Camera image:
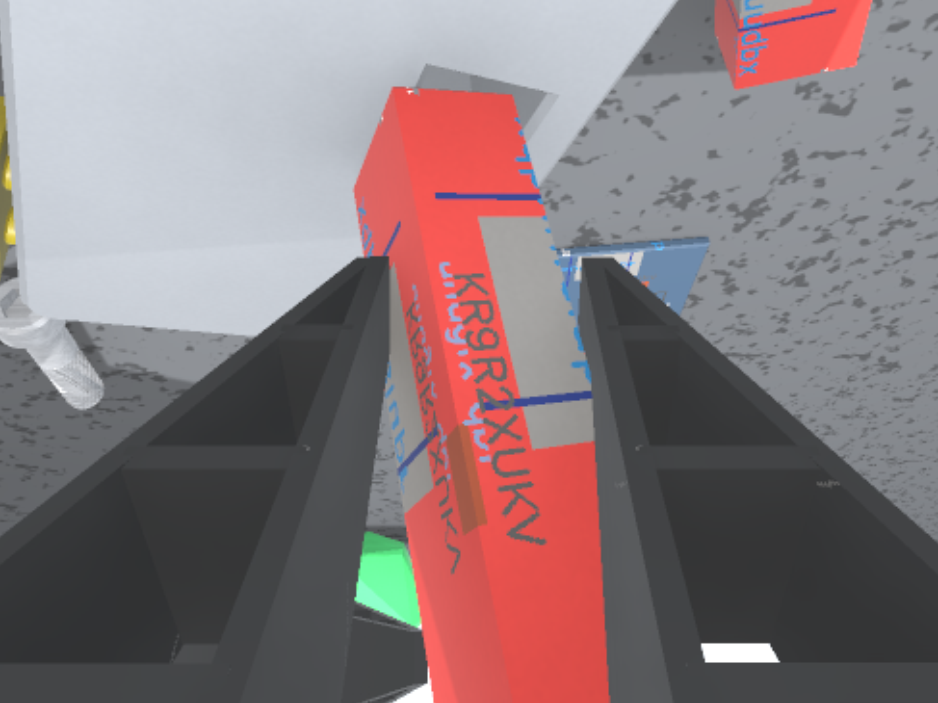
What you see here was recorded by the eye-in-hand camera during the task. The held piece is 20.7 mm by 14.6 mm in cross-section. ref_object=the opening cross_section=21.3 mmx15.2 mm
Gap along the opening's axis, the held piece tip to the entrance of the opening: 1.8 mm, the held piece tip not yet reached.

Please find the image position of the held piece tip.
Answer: (427, 139)
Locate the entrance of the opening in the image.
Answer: (460, 140)
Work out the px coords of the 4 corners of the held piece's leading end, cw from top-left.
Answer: (396, 86), (502, 93), (453, 182), (359, 180)
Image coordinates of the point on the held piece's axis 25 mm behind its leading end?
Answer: (467, 323)
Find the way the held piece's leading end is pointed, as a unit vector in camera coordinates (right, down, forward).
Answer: [-0.22, -0.86, 0.46]
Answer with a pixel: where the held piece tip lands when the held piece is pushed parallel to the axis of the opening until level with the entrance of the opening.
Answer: (427, 127)
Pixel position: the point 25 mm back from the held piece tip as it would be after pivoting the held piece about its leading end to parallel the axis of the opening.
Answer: (439, 318)
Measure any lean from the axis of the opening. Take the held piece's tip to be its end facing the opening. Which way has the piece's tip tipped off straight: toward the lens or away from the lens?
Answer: Toward the lens, by 5°.
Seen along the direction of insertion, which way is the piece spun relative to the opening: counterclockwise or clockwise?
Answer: It's spun counterclockwise.
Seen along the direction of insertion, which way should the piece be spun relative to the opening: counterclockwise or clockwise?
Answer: It should be spun clockwise.
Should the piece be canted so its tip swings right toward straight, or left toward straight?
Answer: Right
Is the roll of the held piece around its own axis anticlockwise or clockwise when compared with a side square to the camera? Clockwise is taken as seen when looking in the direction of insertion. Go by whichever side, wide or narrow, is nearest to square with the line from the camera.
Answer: Clockwise
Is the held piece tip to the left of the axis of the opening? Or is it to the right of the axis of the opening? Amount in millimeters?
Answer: 4.0 mm left
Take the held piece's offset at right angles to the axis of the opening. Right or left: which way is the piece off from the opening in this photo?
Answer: It's off to the left.
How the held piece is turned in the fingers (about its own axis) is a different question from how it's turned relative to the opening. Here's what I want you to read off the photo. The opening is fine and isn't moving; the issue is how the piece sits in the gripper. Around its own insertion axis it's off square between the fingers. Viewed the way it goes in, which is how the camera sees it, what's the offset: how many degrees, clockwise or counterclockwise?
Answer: 21 degrees clockwise
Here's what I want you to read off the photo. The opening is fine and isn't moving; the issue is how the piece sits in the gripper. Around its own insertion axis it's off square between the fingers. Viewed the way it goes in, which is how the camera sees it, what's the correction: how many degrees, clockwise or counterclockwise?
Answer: 21 degrees counterclockwise
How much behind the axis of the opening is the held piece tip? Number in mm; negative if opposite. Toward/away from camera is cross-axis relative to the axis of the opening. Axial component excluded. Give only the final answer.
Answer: -3.0
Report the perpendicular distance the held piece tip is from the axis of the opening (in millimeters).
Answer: 5.0
